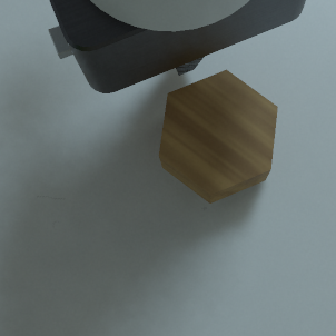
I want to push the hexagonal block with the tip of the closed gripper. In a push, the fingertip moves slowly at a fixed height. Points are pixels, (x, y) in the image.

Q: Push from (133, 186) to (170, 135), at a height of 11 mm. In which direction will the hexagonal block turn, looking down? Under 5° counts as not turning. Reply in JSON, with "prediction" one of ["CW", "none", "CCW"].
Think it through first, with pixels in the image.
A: In the image, it goes mostly up.
The center of mass is at (218, 138).
The push's line passes left of the center of mass.
Pushing up, left of the center of mass, turns it clockwise.
Answer: {"prediction": "CW"}
